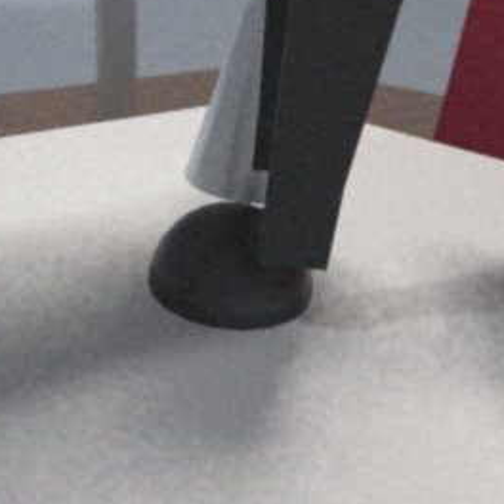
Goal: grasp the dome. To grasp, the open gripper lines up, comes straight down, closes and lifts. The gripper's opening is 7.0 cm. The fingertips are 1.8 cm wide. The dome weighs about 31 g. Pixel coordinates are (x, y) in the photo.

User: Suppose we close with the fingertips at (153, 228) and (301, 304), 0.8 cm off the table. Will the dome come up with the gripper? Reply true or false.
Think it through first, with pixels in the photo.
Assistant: Way in: clear.
The fingers overlap it by 2.1 cm from their tips.
Width at the pads: 5.5 cm
Once gripped, the pads press on it about 15° from head-on.
Weight: about 31 g
Center of mass: (230, 255), 0.2 cm horizontally from the middle of where it's gripped
The pads can hold that.
Answer: true
